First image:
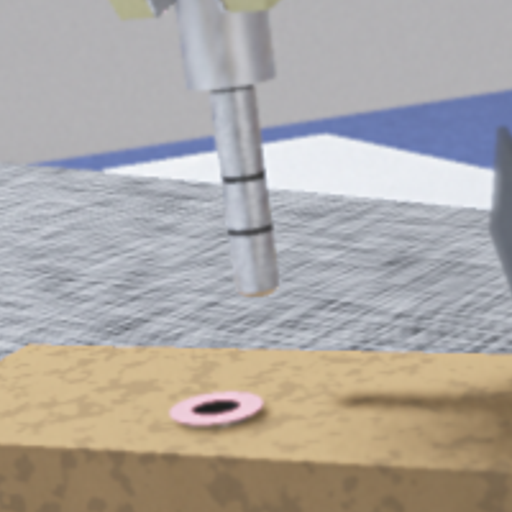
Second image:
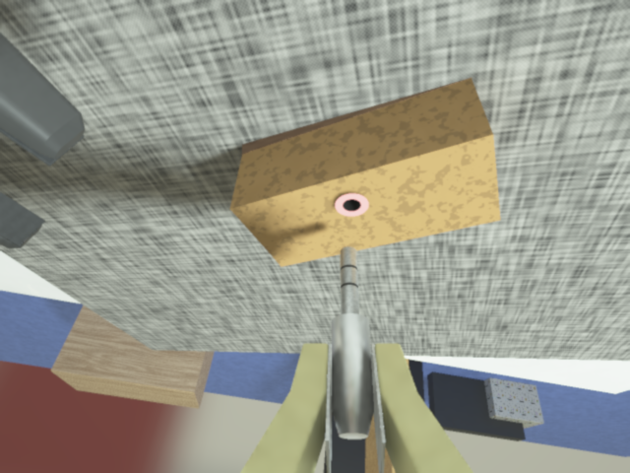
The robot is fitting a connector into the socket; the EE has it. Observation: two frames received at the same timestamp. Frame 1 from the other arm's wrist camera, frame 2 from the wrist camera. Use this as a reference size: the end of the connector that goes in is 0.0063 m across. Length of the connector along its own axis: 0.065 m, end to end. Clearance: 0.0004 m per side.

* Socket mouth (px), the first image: (216, 407)
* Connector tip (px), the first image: (258, 293)
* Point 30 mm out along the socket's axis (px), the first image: (189, 198)
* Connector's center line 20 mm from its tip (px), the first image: (240, 154)
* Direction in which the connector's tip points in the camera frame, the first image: [0.13, 0.97, 0.22]
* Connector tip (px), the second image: (348, 249)
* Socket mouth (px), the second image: (351, 205)
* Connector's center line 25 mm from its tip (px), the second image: (349, 308)
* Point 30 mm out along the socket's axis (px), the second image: (353, 271)
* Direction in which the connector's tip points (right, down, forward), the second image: [0.03, -0.79, 0.62]
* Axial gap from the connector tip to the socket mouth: 14.3 mm
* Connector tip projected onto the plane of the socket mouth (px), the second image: (347, 221)
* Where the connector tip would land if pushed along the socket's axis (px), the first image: (270, 389)
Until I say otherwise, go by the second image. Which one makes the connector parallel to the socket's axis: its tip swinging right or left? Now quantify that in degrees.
0°
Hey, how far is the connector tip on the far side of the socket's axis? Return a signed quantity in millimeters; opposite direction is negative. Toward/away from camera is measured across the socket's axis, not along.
9.4
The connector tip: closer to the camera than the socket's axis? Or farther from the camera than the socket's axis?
Farther
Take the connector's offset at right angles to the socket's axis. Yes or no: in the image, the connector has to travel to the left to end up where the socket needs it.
No
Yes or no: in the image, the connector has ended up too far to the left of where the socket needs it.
Yes
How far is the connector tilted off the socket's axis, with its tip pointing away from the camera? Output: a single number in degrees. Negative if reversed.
0
